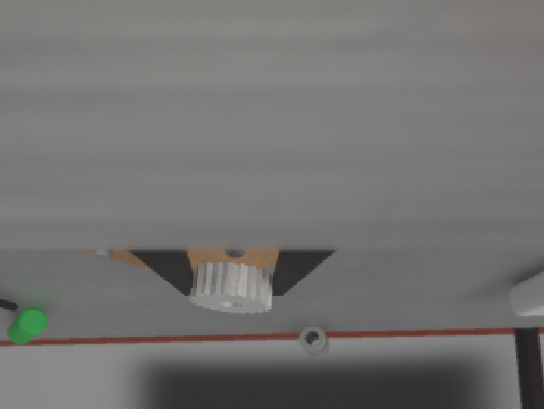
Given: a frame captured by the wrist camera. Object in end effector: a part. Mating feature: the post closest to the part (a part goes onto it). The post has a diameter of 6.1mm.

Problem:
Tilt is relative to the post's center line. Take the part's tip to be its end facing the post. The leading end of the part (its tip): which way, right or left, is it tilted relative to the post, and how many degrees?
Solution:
Right, 6°

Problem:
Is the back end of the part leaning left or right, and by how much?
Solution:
Left, 6°

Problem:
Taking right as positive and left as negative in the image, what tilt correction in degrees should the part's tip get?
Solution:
-6°
